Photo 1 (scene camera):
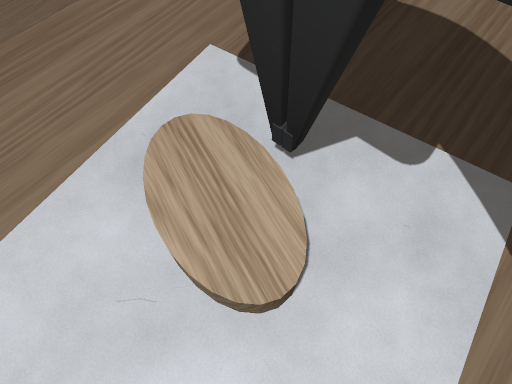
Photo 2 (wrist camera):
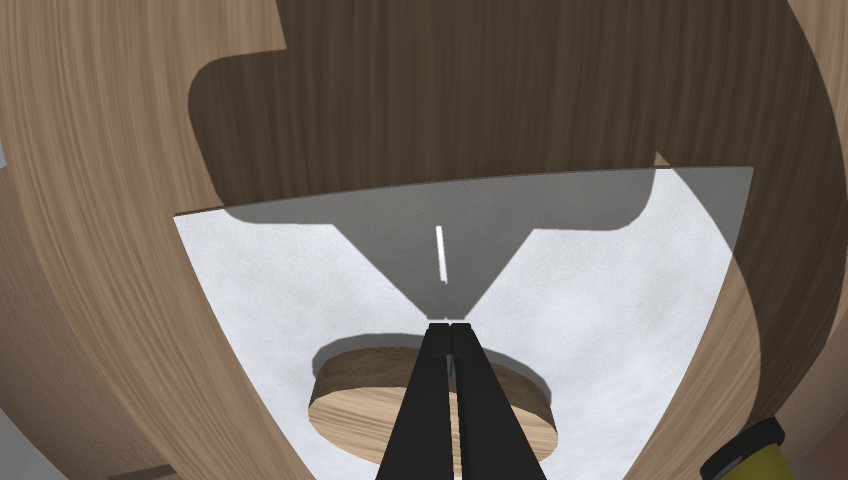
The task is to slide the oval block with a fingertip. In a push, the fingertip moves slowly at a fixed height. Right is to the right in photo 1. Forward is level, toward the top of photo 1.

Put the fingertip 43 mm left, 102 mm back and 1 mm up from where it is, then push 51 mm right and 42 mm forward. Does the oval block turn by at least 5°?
Yes
